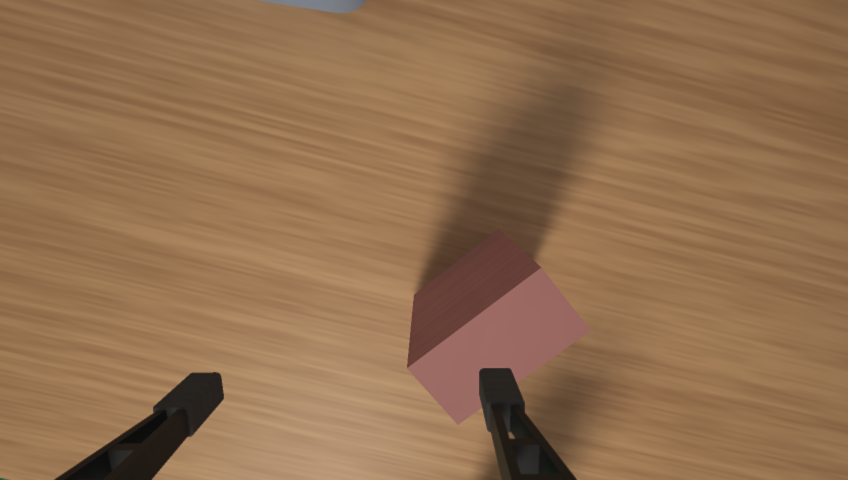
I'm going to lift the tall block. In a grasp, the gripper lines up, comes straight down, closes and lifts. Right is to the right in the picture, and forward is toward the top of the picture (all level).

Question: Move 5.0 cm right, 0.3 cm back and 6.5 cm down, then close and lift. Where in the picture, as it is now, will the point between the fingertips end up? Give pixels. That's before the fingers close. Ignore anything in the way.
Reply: (487, 310)

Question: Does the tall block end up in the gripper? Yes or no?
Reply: Yes
